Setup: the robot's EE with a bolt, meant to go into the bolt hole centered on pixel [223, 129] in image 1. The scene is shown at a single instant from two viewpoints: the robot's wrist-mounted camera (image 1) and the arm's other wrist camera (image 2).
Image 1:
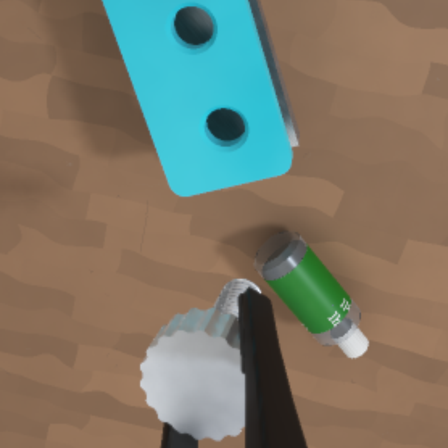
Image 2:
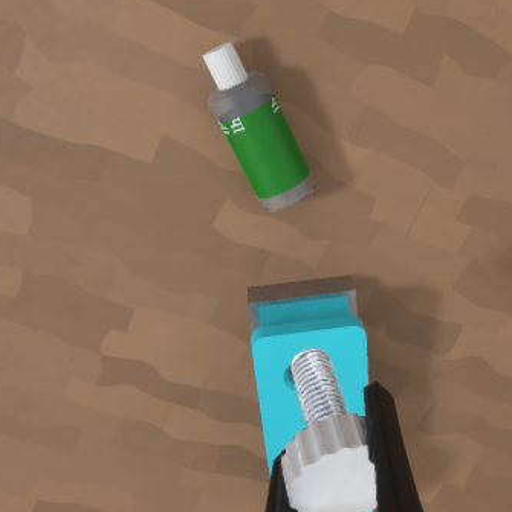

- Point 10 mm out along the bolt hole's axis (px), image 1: (219, 140)
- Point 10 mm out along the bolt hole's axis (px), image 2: (307, 393)
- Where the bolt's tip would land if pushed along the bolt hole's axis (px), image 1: (255, 229)
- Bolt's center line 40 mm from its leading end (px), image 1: (203, 377)
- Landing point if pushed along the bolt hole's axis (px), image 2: (298, 291)
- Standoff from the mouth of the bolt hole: 39.8 mm

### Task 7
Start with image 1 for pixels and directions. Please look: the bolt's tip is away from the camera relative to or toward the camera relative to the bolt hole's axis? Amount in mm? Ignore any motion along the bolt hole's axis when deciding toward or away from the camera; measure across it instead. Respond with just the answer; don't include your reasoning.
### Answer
Away, 31.8 mm

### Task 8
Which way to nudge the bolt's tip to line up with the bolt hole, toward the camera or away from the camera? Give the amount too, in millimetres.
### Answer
Toward, 31.8 mm

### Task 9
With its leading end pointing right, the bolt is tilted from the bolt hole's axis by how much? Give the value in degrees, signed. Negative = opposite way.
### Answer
8
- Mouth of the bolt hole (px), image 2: (305, 375)
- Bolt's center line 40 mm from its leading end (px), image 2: (343, 474)
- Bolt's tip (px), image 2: (310, 362)
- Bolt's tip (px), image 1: (242, 296)
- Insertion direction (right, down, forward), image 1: [0.13, -0.38, 0.91]
